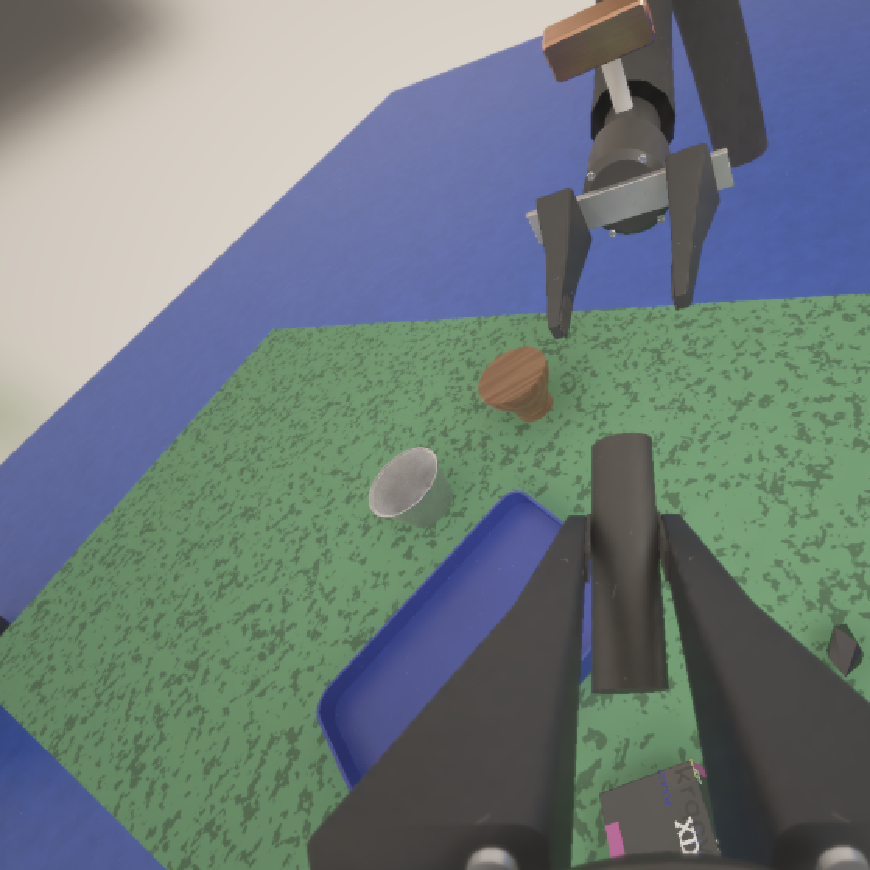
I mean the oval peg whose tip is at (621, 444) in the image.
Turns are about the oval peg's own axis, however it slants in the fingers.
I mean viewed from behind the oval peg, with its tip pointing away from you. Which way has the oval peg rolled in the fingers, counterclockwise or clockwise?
Counterclockwise
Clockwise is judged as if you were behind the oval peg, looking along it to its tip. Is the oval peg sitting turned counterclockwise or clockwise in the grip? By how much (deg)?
Counterclockwise, 27 deg
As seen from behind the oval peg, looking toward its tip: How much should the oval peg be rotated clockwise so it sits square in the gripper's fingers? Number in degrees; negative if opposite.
27
